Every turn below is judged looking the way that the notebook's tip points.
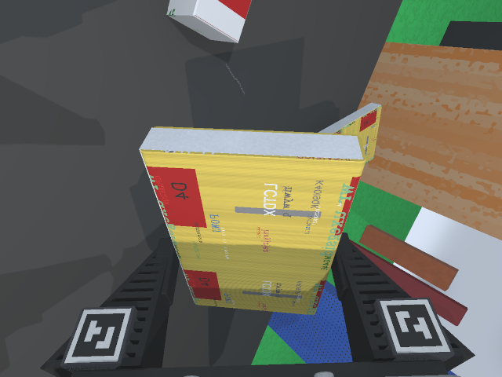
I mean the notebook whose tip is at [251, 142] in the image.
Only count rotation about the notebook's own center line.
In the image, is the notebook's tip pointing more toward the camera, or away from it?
Toward

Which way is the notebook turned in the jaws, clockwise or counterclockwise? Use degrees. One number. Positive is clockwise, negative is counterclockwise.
-7
